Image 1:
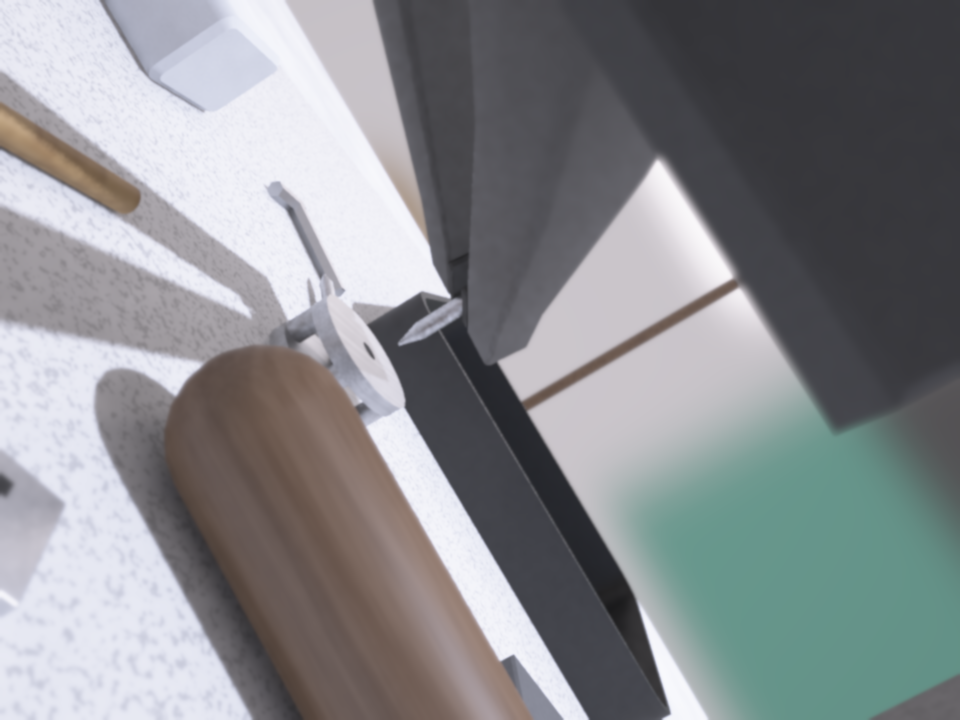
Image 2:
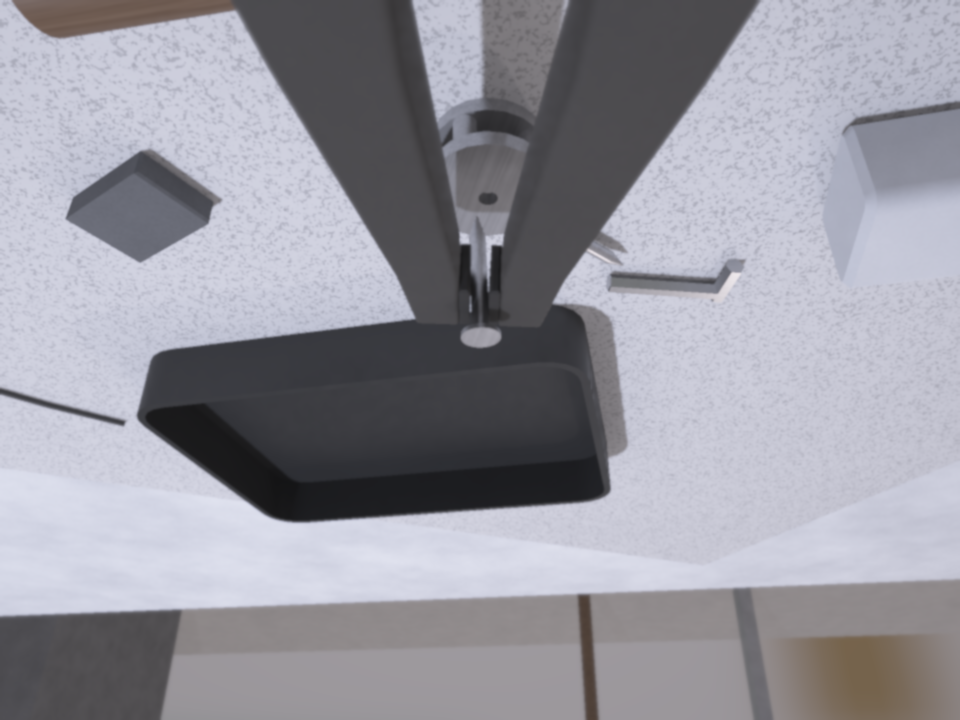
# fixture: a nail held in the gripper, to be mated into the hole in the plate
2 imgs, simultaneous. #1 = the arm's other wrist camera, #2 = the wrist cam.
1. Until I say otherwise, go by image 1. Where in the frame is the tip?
(398, 344)
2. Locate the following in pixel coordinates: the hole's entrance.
(369, 350)
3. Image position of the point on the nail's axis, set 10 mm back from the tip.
(440, 318)
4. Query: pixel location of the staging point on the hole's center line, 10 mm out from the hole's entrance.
(410, 325)
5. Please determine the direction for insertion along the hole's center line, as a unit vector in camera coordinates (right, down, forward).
[-0.85, 0.51, 0.11]
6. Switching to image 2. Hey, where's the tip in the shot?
(476, 216)
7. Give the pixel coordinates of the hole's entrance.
(488, 198)
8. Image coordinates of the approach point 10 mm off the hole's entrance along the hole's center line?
(488, 234)
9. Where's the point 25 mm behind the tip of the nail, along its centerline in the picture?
(480, 317)
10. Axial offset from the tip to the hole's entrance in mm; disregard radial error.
6.3 mm
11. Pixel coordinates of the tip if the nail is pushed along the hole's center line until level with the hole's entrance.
(477, 194)
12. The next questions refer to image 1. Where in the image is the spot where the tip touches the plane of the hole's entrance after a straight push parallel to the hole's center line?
(372, 360)
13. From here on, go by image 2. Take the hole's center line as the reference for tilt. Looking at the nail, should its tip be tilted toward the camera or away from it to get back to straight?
away
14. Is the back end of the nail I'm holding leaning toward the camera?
No.
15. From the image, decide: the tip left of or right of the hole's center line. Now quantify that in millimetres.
Left, 2.4 mm
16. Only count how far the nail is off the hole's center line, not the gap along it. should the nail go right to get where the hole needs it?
yes
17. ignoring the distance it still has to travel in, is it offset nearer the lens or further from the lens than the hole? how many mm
nearer the lens, 1.2 mm
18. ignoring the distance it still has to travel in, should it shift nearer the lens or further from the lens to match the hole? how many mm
further from the lens, 1.2 mm
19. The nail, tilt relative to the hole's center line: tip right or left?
Left
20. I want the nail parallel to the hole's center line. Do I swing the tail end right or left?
Left
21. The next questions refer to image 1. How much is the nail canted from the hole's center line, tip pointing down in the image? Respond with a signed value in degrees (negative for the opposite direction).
+1
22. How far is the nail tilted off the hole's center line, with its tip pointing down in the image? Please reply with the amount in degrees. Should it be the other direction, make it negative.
+1
